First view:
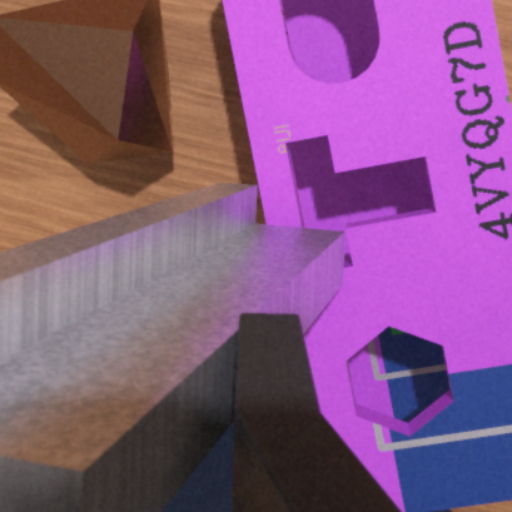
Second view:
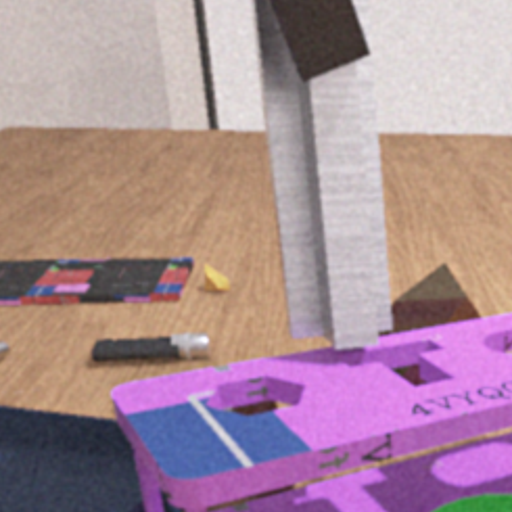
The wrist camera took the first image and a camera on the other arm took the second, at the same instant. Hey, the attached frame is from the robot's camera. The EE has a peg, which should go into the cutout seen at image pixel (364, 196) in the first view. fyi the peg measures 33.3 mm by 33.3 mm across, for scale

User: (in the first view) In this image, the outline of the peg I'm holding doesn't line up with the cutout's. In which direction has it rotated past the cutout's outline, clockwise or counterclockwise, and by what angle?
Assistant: Clockwise, 13°.
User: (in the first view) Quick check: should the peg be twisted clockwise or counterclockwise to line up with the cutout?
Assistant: counterclockwise
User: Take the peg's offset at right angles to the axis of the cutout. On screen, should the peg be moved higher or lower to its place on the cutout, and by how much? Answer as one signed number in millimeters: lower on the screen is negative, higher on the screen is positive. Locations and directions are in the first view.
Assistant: +14.0 mm
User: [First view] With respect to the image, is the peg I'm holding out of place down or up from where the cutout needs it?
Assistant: down
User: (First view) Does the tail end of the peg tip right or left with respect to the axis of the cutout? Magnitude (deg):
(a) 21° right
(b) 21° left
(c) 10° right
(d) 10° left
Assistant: d
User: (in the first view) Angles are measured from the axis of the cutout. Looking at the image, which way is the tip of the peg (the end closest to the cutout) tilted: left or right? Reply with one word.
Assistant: right
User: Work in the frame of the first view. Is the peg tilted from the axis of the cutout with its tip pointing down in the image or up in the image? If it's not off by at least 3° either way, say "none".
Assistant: none
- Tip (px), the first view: [279, 251]
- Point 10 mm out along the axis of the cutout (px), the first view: [364, 202]
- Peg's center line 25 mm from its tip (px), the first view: [249, 273]
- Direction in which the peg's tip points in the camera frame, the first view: [0.25, -0.04, 0.97]
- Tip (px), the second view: [347, 337]
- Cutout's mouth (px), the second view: [408, 364]
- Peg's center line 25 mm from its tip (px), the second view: [340, 259]
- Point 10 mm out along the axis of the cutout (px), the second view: [407, 333]
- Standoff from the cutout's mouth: 2.9 mm
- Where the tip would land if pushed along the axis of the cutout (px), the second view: [347, 346]
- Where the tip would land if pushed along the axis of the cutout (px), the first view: [281, 249]
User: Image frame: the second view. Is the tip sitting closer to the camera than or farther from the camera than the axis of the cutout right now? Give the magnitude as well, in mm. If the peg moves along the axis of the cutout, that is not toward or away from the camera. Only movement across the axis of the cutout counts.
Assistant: 17.0 mm farther
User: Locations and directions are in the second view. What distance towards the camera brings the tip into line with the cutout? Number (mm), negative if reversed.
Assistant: 17.0
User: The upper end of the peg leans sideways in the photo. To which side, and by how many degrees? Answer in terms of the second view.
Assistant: Left, 2°
